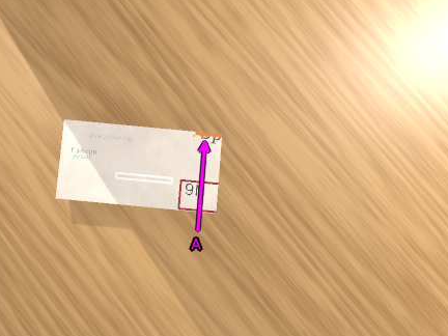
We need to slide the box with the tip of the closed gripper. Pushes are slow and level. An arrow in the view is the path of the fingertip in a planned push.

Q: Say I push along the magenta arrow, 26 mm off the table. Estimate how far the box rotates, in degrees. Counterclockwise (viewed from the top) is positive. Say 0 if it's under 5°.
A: 43

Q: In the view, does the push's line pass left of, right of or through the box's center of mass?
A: Right of it

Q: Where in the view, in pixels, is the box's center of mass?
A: (139, 164)

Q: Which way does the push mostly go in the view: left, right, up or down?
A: up

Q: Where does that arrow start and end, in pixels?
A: From (197, 229) to (204, 142)
